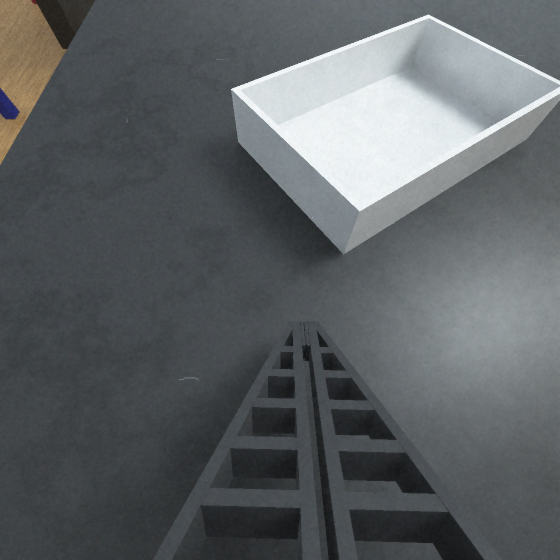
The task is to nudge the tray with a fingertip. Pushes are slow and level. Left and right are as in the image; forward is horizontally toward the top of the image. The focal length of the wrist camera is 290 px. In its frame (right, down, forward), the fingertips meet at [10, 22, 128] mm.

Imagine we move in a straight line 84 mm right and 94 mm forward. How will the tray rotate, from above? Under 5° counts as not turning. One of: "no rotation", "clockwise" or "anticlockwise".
no rotation

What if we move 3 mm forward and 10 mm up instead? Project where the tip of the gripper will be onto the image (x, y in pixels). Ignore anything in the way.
[304, 313]

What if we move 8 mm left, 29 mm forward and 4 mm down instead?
[284, 275]

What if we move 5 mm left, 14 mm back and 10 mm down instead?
[290, 365]
